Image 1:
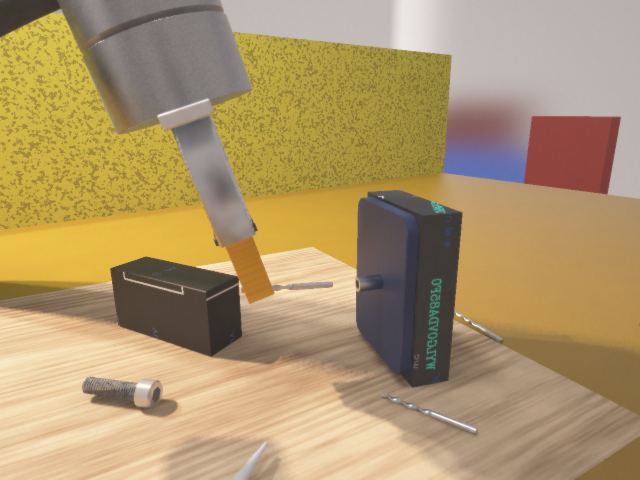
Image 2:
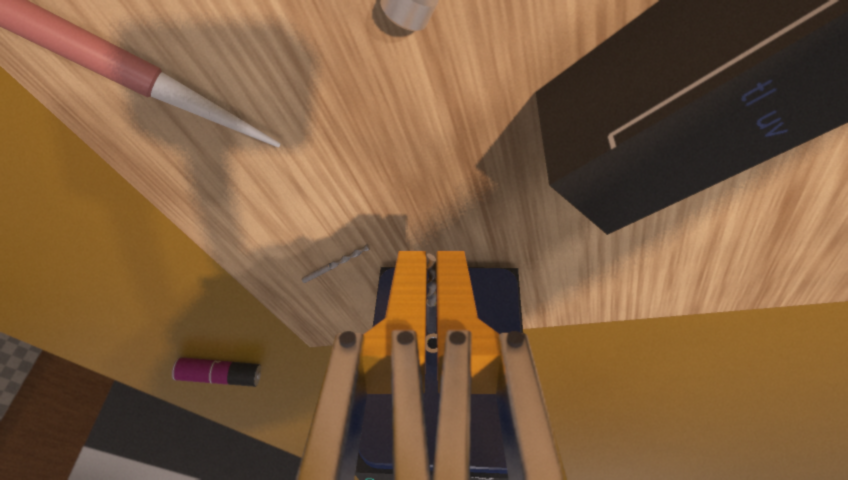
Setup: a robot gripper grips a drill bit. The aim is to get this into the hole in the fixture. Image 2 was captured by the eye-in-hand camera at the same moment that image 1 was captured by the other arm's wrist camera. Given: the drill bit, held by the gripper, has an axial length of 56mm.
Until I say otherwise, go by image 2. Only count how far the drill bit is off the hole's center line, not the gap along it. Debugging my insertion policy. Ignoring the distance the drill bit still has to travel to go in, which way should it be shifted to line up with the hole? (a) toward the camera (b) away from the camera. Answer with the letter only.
b
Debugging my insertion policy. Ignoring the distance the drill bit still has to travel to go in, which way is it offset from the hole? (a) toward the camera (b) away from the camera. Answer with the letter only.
a
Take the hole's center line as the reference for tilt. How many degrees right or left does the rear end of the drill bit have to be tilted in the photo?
3° left.
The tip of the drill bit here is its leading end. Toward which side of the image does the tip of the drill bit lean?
Left
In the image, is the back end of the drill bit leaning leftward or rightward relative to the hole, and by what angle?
Rightward, 3°
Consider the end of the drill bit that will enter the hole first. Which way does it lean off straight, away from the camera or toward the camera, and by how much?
Away from the camera, 2°
